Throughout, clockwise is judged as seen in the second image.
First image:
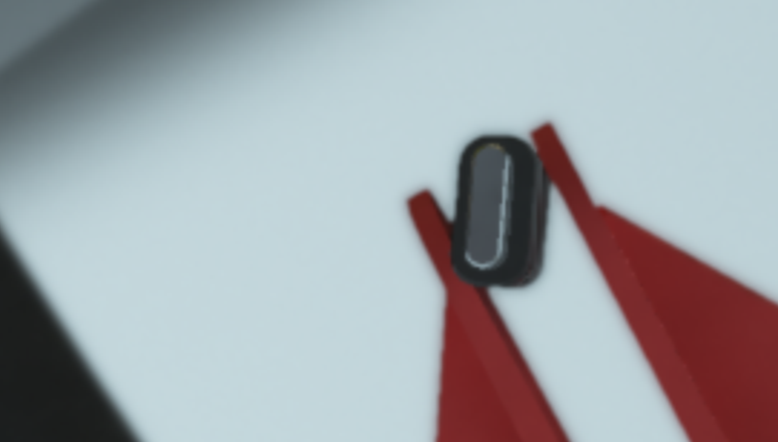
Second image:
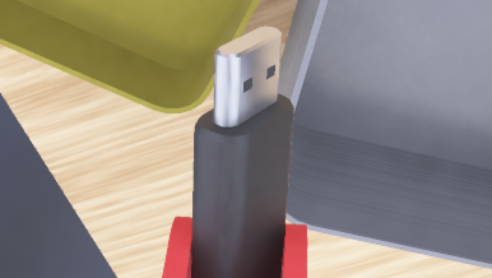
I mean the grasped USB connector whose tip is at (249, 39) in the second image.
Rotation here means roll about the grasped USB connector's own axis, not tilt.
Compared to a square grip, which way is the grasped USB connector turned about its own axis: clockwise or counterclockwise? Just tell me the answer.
Clockwise

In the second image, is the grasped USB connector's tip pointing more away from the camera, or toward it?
Toward

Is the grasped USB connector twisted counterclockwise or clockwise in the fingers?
Clockwise
